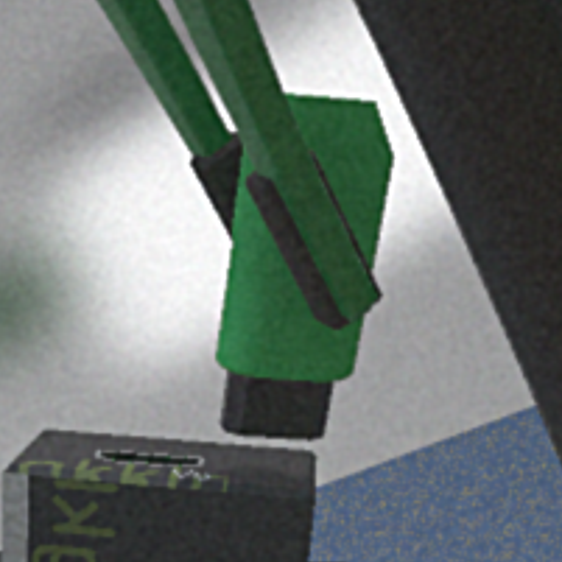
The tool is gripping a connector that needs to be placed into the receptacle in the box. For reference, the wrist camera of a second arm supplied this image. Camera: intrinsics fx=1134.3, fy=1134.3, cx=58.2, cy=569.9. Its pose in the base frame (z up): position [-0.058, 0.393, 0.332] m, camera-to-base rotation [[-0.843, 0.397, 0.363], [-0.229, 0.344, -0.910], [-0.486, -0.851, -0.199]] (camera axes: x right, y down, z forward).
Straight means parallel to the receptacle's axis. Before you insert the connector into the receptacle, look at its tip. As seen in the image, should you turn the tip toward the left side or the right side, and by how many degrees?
The right side, 3.4 degrees
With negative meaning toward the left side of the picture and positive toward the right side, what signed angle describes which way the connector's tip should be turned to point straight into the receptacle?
+3.4°
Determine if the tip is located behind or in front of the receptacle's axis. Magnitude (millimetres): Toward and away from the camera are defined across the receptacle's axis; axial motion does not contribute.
4.8 mm in front
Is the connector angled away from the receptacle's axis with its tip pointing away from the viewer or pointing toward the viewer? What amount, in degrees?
4.0° away
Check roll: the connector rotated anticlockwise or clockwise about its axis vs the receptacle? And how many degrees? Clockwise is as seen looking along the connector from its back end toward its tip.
13.7° anticlockwise
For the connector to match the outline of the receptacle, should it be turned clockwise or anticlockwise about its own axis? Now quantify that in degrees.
13.7° clockwise
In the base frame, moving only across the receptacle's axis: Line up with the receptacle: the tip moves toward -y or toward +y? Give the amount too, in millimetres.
3.3 mm -y
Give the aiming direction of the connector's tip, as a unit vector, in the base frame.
[0.58, -0.06, -0.81]
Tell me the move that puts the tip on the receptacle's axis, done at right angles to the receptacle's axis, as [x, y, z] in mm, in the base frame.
[14.7, -3.3, 9.0]
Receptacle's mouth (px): [148, 459]
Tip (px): [272, 434]
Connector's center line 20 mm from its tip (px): [297, 285]
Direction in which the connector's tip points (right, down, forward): [-0.08, 0.90, 0.43]
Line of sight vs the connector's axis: 72.6°
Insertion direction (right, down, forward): [-0.03, 0.93, 0.36]
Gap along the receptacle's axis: 6.0 mm
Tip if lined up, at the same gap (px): [150, 418]
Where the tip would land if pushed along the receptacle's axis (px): [268, 476]
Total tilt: 5.2°
